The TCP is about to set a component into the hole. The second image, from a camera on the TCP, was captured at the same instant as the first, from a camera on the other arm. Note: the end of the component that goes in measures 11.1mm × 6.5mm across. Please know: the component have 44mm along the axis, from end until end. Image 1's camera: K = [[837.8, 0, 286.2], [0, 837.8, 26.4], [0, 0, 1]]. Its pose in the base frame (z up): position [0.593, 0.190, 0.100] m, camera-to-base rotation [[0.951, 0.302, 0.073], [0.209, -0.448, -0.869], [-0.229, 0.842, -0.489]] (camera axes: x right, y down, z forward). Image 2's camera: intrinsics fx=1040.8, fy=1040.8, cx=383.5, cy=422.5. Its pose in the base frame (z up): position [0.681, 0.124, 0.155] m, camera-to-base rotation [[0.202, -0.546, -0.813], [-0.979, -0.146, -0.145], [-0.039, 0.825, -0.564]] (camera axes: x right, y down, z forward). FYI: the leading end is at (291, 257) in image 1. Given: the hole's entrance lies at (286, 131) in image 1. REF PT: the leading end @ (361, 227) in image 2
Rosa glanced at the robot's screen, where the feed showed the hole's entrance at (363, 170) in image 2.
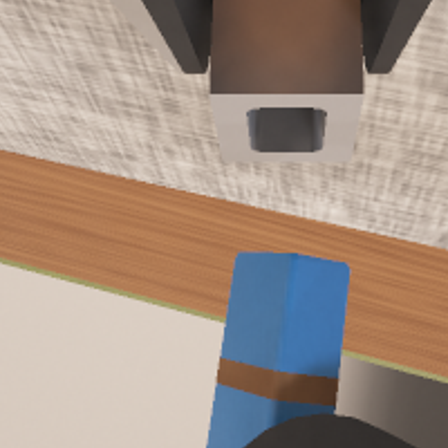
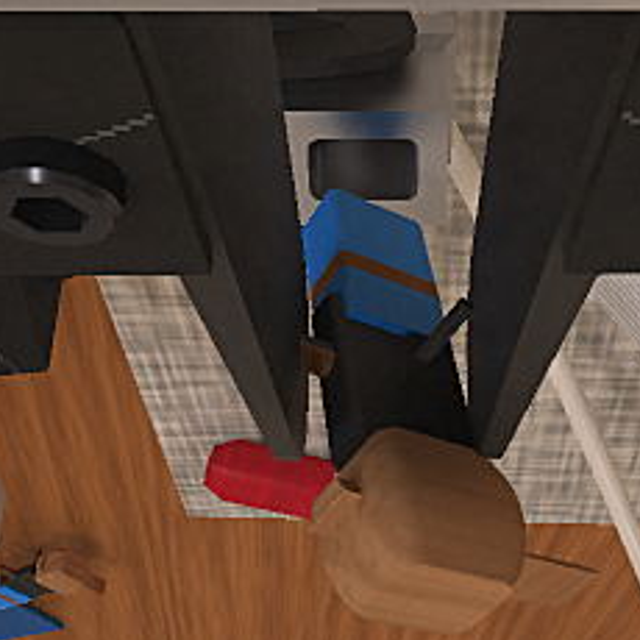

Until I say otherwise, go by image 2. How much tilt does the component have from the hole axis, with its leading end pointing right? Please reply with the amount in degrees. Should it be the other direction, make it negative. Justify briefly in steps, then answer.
Leading end at (361, 227)
30 mm back along its center line: (407, 459)
If it were straight, that would be at (354, 428)
The difference has a component of 55.2 px right
At about 12.3 px/mm, that's 55.2 / 12.3 = 4.5 mm
Its rear end leans asin(4.5 / 30) = 9° that way, so its leading end points left
So: -9
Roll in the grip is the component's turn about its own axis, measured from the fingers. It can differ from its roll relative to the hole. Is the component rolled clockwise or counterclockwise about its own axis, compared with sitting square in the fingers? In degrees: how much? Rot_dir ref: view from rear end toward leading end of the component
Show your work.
Across its leading end, its midline runs from (316, 209) to (404, 244)
Square in the fingers, that would run from (309, 232) to (412, 222)
So it's rolled about 32° clockwise
So: Clockwise, 32°
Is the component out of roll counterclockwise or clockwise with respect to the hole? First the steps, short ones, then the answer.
Across its leading end, its midline runs from (316, 209) to (404, 244)
Matched to the hole, that would run from (309, 231) to (412, 222)
So it's rolled about 32° clockwise
So: Clockwise
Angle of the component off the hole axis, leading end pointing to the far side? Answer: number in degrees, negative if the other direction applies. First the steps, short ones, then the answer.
Leading end at (361, 227)
30 mm back along its center line: (407, 459)
If it were straight, that would be at (354, 428)
The difference has a component of 34.5 px to the far side
At about 8.93 px/mm, that's 34.5 / 8.93 = 3.9 mm
Its rear end leans asin(3.9 / 30) = 7° that way, so its leading end points to the near side
So: -7
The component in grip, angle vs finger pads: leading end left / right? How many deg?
Left, 8°
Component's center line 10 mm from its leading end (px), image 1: (276, 374)
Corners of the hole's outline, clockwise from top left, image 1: (245, 108), (327, 108), (322, 152), (250, 152)
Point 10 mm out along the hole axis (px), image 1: (286, 232)
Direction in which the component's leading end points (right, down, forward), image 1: [0.14, -0.93, 0.33]
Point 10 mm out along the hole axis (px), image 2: (361, 218)
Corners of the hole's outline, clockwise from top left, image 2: (306, 139), (419, 139), (417, 200), (310, 201)
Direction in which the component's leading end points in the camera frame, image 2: [-0.14, -0.76, 0.63]
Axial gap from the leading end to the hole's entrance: 12.3 mm
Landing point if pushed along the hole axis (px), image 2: (363, 167)
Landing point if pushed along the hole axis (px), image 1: (291, 131)
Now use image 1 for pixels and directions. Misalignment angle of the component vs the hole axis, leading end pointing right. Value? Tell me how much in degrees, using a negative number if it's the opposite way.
8
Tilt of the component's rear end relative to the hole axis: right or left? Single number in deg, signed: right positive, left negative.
-8
